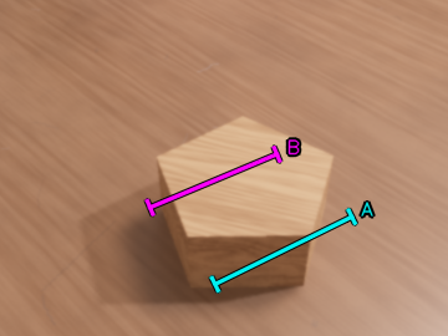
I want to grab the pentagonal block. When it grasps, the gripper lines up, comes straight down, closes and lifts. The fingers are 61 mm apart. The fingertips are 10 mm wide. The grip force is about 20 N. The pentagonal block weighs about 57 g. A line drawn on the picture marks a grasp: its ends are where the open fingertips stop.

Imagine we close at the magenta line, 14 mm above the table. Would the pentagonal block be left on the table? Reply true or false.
false
